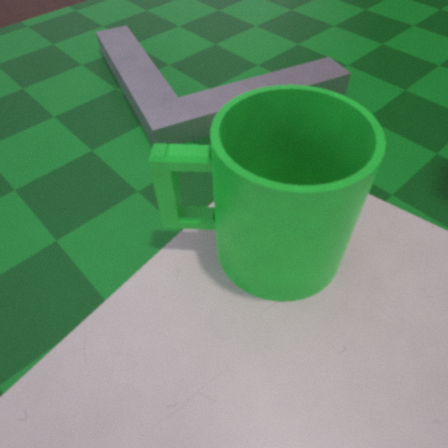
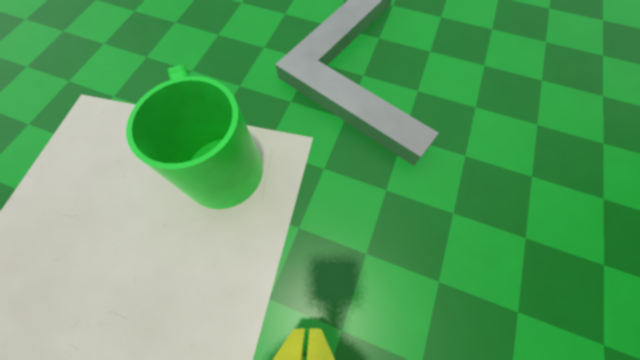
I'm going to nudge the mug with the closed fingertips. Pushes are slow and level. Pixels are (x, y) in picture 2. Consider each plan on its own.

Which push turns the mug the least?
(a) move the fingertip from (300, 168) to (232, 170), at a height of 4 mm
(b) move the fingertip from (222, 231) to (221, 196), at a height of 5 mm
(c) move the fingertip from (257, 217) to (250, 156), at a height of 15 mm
(b)

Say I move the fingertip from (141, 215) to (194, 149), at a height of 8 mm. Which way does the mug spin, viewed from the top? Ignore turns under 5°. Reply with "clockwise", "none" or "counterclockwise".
clockwise

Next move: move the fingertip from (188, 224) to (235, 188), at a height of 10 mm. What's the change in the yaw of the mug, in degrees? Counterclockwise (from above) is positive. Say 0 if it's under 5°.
24
